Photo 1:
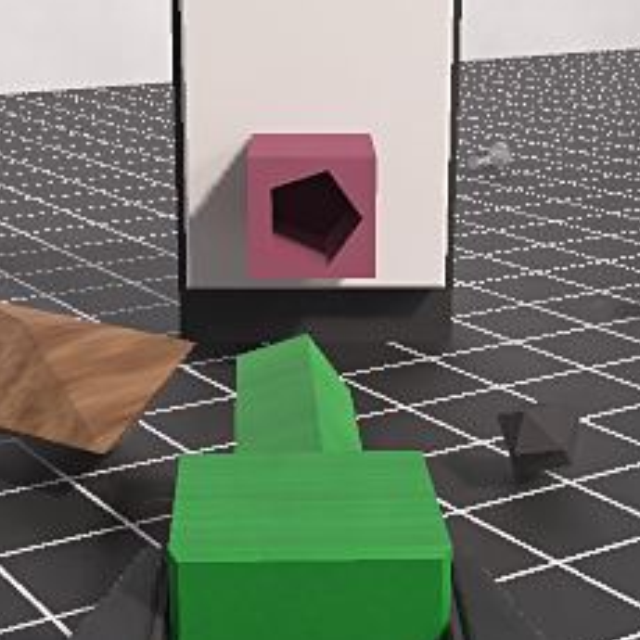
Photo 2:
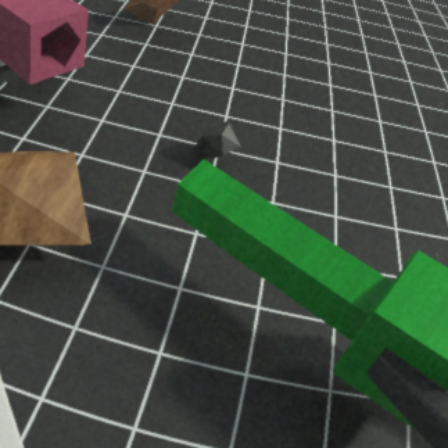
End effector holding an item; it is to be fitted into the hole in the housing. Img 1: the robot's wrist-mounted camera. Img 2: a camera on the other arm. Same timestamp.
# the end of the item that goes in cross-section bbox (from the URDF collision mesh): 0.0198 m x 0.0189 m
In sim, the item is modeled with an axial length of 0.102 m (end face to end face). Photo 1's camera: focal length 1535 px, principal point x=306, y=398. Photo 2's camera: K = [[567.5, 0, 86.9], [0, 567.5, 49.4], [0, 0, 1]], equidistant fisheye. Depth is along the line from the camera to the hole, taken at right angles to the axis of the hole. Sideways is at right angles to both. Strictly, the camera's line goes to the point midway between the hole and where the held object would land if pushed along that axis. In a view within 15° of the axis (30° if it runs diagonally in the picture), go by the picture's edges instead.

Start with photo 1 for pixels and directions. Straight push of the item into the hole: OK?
No. Tilt the item's back end 2 deg to the left, pivoting on its tip. Move the item 4.3 mm to the right and 12.8 mm toward the top of the picture. Then guide it straight in.
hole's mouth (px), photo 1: x=311, y=218
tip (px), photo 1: x=287, y=390
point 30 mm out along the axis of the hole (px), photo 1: x=312, y=249
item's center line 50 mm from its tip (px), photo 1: x=296, y=499
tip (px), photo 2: x=192, y=186
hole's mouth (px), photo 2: x=59, y=46
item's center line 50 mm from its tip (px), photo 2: x=318, y=273
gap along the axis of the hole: 80.2 mm
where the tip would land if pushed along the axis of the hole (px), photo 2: x=49, y=76
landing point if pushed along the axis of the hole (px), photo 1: x=292, y=276
